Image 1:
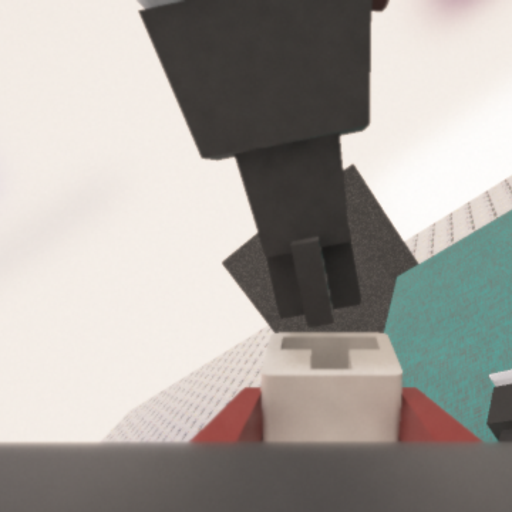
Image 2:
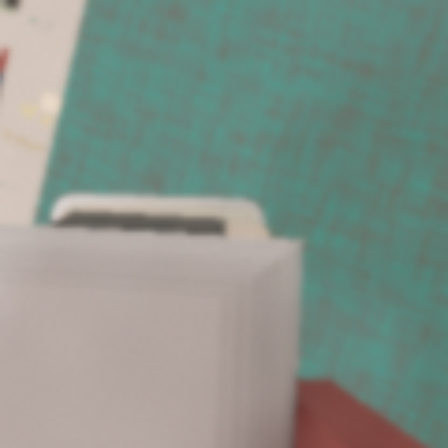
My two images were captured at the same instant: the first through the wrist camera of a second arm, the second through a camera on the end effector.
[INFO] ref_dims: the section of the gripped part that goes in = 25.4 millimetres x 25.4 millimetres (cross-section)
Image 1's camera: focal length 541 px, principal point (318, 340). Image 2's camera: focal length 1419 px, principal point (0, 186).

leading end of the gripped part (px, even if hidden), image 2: (147, 288)

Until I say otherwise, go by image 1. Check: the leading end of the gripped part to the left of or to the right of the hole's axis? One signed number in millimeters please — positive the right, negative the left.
-2.8

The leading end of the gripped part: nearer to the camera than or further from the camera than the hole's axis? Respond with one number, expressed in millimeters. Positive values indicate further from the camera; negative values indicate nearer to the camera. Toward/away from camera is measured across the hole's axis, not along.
8.1
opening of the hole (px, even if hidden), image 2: (160, 325)
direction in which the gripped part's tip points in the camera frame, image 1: [0.19, 0.94, 0.29]
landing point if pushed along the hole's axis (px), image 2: (145, 279)

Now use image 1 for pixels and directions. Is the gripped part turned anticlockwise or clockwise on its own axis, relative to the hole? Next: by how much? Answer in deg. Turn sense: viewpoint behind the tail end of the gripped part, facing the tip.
0°

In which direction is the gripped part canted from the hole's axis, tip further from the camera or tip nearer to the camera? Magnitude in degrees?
0°
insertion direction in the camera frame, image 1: [0.00, 0.95, 0.31]
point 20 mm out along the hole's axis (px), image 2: (165, 351)
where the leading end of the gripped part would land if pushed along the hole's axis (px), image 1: (320, 342)
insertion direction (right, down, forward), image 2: [0.07, -0.11, 0.99]
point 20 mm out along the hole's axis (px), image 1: (330, 283)
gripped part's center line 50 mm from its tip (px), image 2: (89, 347)
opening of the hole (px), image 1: (330, 351)
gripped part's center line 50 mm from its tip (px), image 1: (286, 138)

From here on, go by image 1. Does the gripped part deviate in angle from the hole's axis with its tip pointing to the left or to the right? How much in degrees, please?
right, 11°

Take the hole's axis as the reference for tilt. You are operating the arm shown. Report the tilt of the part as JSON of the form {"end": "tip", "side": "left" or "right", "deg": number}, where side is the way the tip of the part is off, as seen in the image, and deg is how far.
{"end": "tip", "side": "right", "deg": 11}
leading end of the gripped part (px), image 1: (320, 314)
